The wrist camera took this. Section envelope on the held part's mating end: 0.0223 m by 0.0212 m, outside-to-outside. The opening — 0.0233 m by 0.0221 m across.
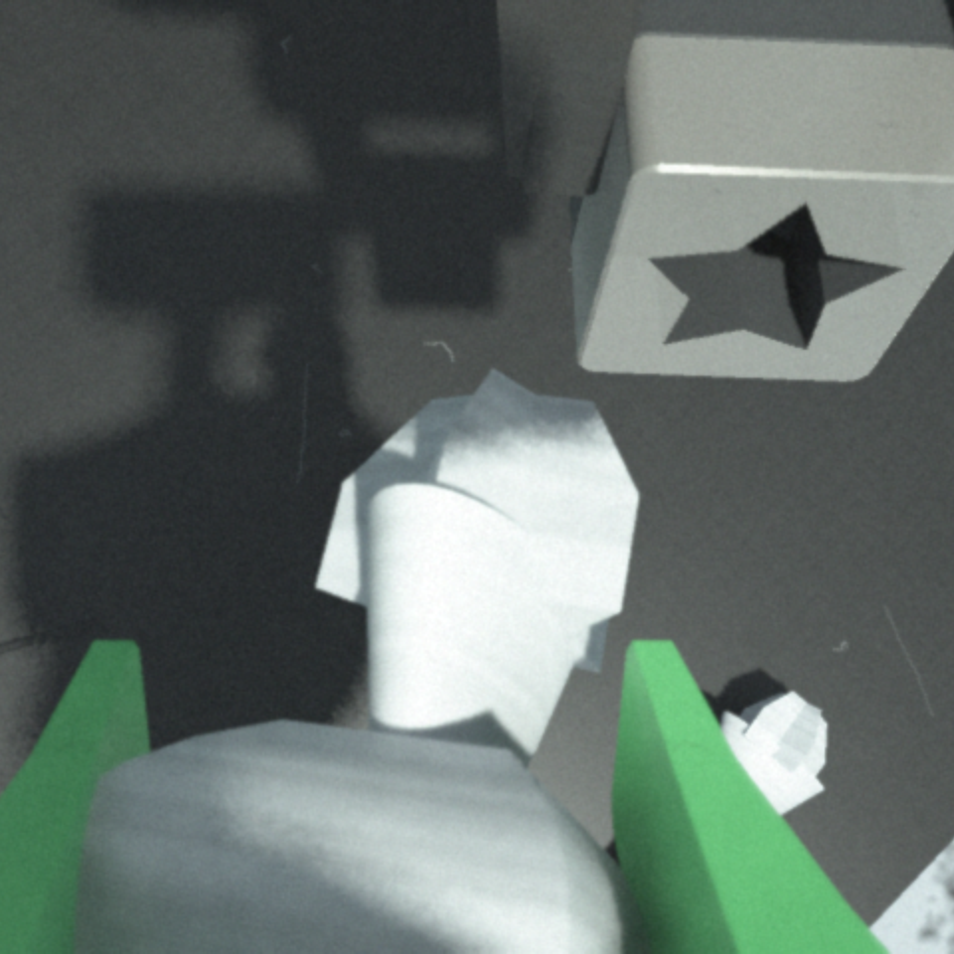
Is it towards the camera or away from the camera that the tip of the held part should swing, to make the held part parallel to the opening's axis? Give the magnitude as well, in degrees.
0 degrees

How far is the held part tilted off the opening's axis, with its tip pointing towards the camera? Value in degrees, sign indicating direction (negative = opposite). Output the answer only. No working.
0

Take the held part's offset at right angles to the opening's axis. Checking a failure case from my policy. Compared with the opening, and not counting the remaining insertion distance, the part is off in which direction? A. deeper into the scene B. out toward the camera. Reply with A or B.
B

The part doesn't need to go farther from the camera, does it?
Yes, it does.

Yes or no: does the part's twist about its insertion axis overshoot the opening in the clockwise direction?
No

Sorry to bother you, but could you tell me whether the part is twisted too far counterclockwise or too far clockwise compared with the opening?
Counterclockwise

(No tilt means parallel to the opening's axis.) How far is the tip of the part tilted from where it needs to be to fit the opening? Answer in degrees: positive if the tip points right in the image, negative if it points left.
+12°

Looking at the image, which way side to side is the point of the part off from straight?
Right
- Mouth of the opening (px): (763, 288)
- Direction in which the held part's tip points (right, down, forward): [0.22, -0.89, 0.41]
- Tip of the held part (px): (517, 414)
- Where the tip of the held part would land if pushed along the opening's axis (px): (512, 198)
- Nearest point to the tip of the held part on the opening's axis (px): (791, 492)
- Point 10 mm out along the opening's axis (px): (776, 381)
